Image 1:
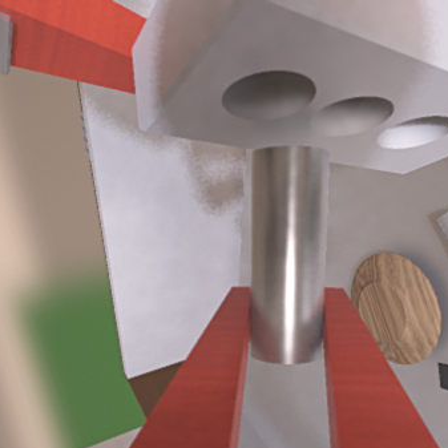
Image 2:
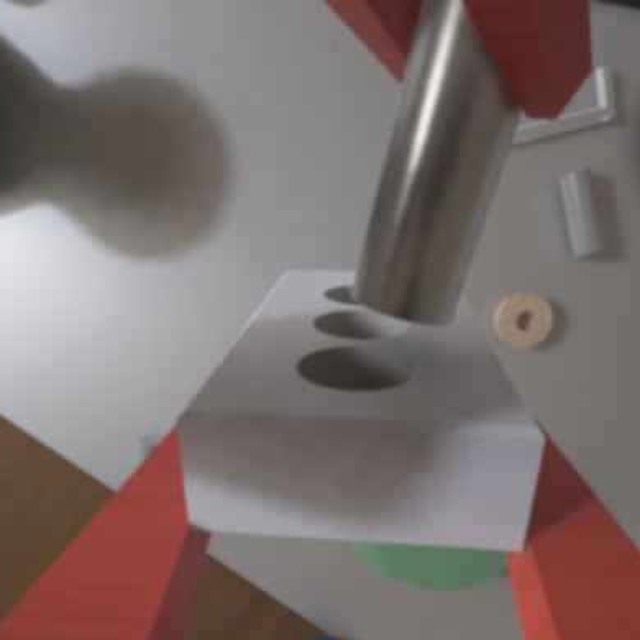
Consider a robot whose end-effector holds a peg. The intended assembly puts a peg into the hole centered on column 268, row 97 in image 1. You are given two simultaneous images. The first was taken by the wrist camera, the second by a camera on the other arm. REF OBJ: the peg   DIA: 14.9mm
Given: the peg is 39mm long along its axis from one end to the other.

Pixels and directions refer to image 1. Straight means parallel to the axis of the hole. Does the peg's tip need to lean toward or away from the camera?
It needs to lean away from the camera.

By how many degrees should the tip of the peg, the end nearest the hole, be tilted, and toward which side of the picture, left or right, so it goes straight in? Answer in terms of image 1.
6° to the left

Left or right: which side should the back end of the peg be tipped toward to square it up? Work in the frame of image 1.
Right

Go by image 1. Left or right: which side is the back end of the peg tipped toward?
Left

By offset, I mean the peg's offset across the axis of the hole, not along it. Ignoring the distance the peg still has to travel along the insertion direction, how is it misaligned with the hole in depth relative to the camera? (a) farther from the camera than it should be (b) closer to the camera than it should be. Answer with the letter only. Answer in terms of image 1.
a

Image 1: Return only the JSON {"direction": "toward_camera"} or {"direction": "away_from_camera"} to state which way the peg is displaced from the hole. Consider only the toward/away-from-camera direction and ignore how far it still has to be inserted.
{"direction": "away_from_camera"}

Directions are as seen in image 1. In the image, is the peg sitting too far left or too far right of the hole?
Right
